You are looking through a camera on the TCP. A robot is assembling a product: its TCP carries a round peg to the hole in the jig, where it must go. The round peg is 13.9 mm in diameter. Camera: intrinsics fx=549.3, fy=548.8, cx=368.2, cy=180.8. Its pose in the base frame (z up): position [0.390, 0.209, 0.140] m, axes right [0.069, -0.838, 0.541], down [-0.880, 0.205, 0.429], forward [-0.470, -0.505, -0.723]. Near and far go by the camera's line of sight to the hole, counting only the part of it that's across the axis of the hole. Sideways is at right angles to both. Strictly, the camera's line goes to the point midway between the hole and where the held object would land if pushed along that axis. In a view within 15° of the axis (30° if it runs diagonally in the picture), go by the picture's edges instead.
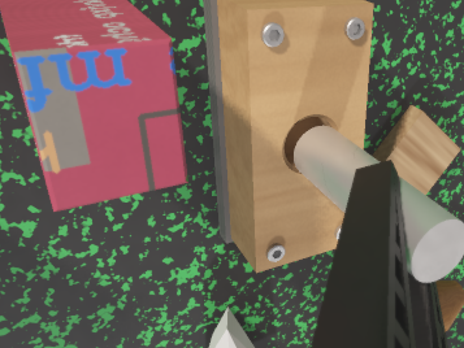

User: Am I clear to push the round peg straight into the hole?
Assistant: Yes. It's lined up and straight, so guide it straight in.
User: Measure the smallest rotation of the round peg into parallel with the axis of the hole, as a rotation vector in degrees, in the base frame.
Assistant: [0, 0, 0]
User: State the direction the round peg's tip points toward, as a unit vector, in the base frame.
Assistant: [0.00, 0.00, -1.00]
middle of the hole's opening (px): (311, 144)
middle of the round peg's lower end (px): (318, 151)
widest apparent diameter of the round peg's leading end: 55 px
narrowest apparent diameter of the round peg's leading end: 43 px
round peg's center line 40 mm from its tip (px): (413, 228)
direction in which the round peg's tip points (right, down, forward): [-0.54, -0.43, 0.72]
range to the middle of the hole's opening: 14.3 cm
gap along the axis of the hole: 0.4 cm
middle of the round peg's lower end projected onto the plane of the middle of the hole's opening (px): (311, 145)
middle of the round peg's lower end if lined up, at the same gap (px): (318, 150)
